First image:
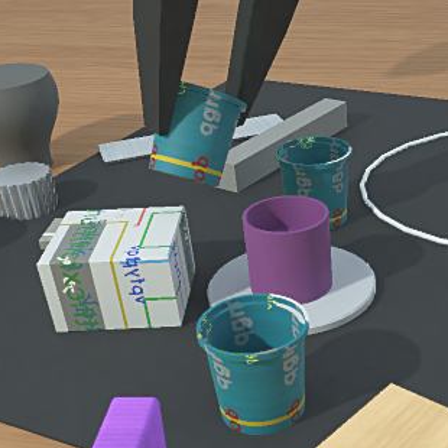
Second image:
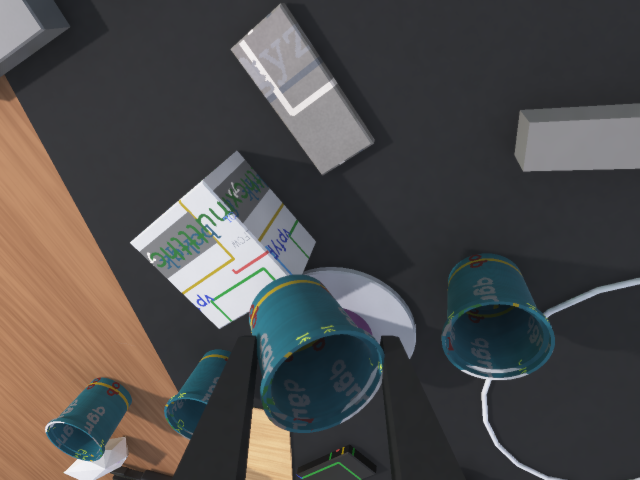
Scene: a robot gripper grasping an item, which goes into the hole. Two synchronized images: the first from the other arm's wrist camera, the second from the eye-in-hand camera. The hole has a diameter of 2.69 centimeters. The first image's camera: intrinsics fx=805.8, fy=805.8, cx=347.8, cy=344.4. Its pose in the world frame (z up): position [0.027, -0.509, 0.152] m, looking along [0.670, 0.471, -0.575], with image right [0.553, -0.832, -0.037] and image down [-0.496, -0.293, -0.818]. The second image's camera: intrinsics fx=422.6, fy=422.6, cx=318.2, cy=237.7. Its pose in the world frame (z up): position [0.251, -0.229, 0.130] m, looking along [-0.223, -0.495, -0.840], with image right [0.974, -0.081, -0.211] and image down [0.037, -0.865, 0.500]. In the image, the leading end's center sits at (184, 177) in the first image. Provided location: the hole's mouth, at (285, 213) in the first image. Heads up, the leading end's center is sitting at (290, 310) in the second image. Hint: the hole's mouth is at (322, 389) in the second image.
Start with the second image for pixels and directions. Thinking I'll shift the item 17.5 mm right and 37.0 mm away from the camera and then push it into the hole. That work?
No. Swing the item's tail end 30 degrees left and 12 degrees away from the camera, pivoting on its leading end. Then make that move, and push it straight in.
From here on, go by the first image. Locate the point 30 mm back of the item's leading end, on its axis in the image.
(203, 93)
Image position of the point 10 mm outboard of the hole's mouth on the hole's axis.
(283, 186)
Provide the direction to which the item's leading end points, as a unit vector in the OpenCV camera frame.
[-0.25, 0.96, 0.12]
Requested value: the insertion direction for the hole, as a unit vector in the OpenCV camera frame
[0.04, 0.82, 0.57]
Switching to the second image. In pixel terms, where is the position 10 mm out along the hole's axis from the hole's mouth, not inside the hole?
(316, 413)
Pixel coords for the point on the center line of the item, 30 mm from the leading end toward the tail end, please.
(326, 384)
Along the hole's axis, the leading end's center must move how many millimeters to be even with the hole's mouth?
6.7 mm
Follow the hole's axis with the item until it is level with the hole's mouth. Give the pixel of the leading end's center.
(296, 296)
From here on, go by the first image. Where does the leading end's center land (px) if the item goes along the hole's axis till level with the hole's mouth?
(186, 195)
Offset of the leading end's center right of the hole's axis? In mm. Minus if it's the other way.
-33.1
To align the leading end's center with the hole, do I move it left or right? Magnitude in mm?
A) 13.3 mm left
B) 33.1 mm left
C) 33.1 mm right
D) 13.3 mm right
C
